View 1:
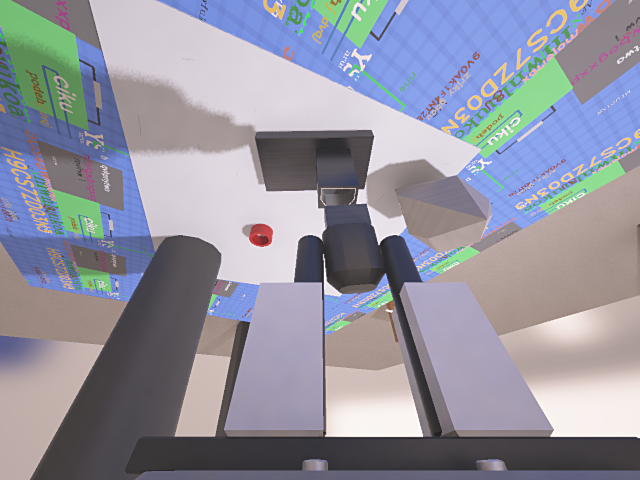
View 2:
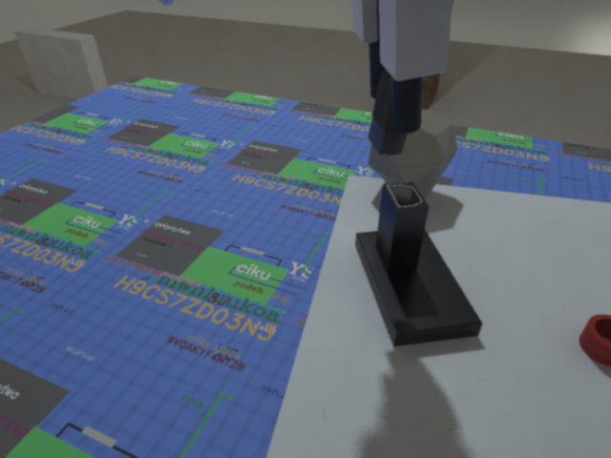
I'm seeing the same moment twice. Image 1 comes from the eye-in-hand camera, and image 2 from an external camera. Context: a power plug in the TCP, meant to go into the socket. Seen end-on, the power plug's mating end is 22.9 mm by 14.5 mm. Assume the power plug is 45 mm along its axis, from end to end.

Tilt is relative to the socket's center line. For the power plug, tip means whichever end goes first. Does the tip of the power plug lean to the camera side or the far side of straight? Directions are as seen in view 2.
It leans to the camera side, by 6°.

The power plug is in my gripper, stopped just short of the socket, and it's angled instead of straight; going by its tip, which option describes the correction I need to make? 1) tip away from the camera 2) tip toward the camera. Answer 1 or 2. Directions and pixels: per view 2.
1

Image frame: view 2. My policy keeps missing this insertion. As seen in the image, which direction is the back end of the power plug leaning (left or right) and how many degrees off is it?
Right, 7 degrees

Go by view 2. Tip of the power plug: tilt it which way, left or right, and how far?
7° to the right
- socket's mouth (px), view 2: (405, 195)

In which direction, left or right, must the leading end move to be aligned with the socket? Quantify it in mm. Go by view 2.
right, 15.1 mm

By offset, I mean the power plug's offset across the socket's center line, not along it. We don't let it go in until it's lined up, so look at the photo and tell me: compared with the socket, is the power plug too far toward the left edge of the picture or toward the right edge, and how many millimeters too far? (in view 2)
Toward the left edge, 15.1 mm
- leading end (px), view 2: (385, 146)
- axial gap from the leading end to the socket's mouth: 34.0 mm

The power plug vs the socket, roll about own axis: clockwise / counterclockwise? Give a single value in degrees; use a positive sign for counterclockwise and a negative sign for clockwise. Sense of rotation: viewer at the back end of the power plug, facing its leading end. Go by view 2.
0
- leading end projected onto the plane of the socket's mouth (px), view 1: (338, 177)
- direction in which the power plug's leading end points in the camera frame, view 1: [-0.09, -0.85, 0.52]
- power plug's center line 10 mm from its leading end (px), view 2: (389, 129)
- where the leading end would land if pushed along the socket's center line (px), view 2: (379, 197)
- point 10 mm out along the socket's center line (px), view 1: (339, 206)
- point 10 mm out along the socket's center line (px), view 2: (407, 180)
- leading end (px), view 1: (344, 212)

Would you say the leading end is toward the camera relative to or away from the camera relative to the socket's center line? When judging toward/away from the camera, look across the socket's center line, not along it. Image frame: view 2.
toward

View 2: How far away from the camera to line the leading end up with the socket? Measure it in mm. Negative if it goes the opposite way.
6.6
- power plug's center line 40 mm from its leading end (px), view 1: (356, 279)
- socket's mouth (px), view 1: (337, 197)

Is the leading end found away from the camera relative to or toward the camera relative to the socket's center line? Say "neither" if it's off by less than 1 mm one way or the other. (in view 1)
toward

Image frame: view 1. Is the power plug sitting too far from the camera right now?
No
